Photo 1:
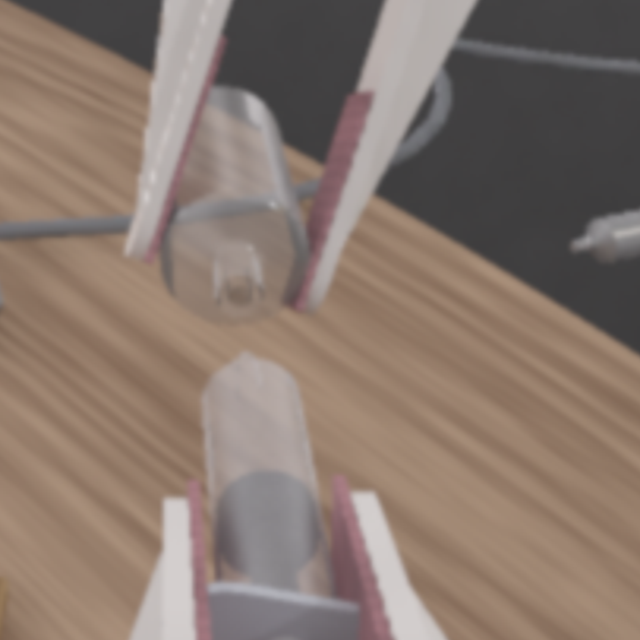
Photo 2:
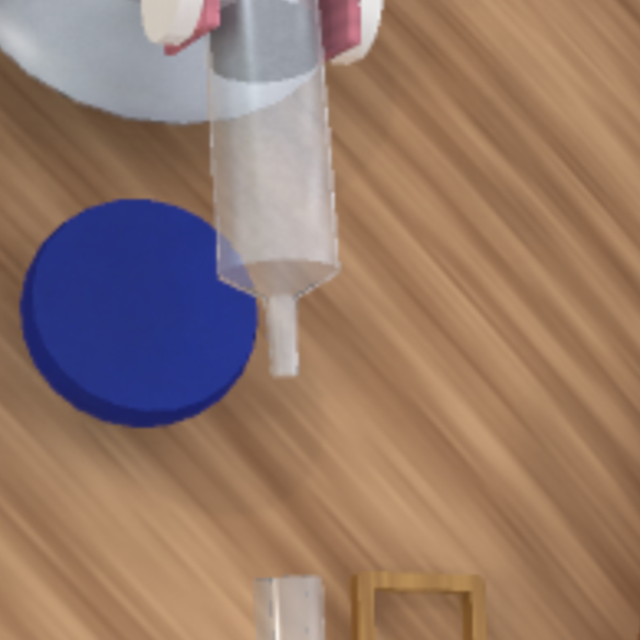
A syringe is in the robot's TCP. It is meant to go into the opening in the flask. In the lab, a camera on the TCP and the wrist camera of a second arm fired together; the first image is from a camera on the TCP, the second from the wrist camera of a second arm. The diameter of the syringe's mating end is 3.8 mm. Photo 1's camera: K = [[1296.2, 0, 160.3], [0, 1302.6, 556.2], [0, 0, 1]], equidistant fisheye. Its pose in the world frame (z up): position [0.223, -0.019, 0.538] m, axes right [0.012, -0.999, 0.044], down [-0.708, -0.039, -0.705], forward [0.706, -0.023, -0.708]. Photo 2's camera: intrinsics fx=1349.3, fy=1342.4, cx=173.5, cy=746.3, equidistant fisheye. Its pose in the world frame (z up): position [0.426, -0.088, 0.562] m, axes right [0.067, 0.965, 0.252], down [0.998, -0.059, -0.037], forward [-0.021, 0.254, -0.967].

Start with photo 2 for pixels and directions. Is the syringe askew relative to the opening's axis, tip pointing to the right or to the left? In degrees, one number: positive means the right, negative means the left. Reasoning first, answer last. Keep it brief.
Tip at (285,375)
30 mm back along its center line: (269,131)
If it were straight, that would be at (268,132)
The difference has a component of 1.1 px to the right
At about 8.51 px/mm, that's 1.1 / 8.51 = 0.1 mm
Its rear end leans asin(0.1 / 30) = 0° that way
Final answer: 0
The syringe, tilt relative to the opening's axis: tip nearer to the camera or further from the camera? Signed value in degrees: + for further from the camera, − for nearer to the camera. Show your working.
Tip at (285,375)
30 mm back along its center line: (269,131)
If it were straight, that would be at (268,132)
The difference has a component of 0.9 px nearer to the camera
At about 2.84 px/mm, that's 0.9 / 2.84 = 0.3 mm
Its rear end leans asin(0.3 / 30) = 1° that way, so its tip points further from the camera
Final answer: 1
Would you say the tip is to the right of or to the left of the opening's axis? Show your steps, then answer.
Tip at (285,375), opening at (287,577)
Gap along the axis ≈ 23.4 mm
Pushed straight in, it lands at (296,577)
Its miss has a component of 9.1 px to the right
Scale that way ≈ 8.76 px/mm
Offset = 9.1 / 8.76 = 1.0 mm
Final answer: right
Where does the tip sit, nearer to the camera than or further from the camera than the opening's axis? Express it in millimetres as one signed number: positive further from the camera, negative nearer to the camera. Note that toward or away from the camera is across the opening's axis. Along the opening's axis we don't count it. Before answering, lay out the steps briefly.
Photo 2: tip at (285,375), opening at (287,577)
Photo 1: tip at (245,360), opening at (240,296)
Let g be the gap along the axis, d the offset away from photo 2's camera, and s the offset to the right in photo 2
s ≈ 1.0 mm
In photo 2 it looks 23.4 mm out along the axis: 1.0 g - 0.02 d = 23.4
In photo 1 it looks 9.7 mm out along the axis: 0.46 g + 0.76 d - 0.47 s = 9.7
Solving: g = 23.4 mm, d = -0.8 mm
Final answer: -0.8
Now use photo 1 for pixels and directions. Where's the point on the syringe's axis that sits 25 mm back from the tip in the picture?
(257,450)
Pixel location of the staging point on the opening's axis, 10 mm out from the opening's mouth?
(244,324)
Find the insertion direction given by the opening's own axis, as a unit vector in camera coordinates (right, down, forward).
[-0.01, -0.62, 0.78]
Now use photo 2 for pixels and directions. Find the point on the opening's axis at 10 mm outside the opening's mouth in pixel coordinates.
(282,491)
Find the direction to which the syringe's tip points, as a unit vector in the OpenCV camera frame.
[0.05, 0.99, 0.11]
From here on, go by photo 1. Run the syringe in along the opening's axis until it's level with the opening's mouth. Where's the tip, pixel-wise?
(236,291)
